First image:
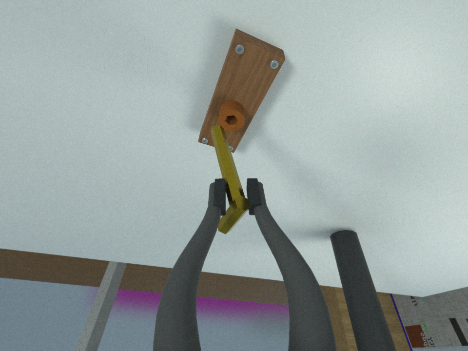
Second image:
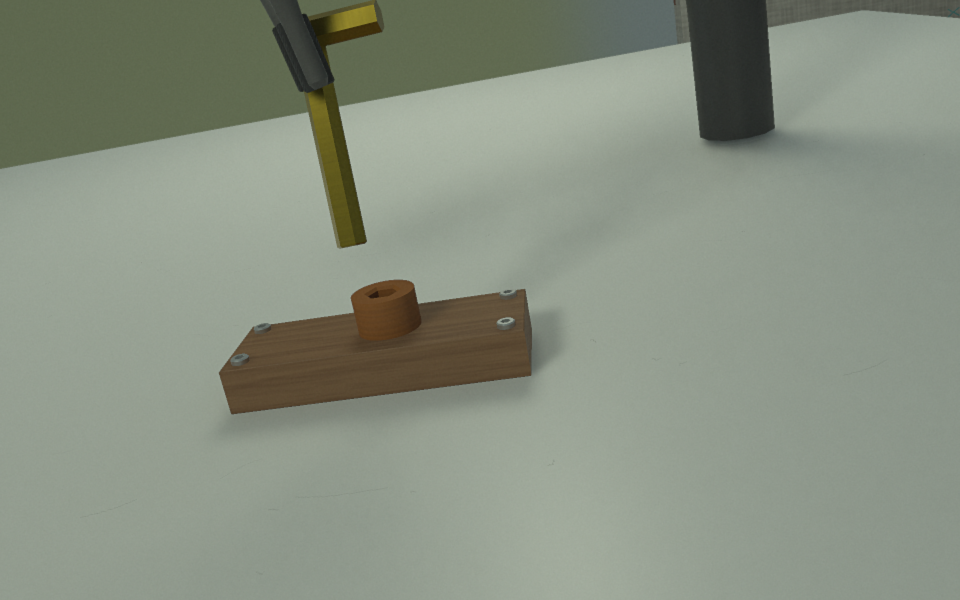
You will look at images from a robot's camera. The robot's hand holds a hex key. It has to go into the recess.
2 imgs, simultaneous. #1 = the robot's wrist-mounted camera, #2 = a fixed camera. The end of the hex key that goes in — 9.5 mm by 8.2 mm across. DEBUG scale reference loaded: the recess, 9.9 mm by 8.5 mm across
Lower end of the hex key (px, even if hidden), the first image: (216, 129)
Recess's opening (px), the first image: (231, 121)
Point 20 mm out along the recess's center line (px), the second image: (369, 231)

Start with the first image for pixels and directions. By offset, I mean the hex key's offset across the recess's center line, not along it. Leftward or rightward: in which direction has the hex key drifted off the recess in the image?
Leftward

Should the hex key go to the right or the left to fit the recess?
It should go to the right.

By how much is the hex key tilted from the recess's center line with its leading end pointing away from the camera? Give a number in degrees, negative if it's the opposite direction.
-1
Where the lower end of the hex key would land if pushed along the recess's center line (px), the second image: (366, 305)
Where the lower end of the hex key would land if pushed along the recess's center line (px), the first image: (219, 113)
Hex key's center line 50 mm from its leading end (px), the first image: (233, 187)
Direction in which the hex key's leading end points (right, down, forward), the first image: [-0.23, -0.78, 0.58]

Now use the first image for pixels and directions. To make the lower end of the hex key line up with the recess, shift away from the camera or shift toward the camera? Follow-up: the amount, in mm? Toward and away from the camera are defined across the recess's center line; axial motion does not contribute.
Away, 5.9 mm

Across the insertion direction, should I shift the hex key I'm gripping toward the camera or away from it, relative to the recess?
I should shift it away from the camera.
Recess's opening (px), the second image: (382, 291)
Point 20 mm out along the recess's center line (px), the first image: (230, 138)

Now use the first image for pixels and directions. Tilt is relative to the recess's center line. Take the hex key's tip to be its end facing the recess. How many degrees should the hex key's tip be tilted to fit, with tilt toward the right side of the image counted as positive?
16°

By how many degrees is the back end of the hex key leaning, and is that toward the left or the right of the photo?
16°, toward the right.
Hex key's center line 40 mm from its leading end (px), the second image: (324, 112)
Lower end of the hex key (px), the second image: (352, 246)
